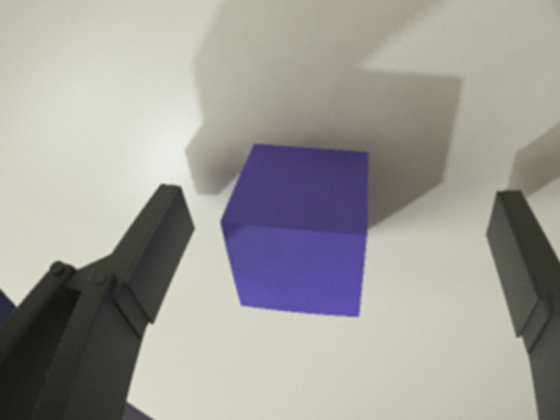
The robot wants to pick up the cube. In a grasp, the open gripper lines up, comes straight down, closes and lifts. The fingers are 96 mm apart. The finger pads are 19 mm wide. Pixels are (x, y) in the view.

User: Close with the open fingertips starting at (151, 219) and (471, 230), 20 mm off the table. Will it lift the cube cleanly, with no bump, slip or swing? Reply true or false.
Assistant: true
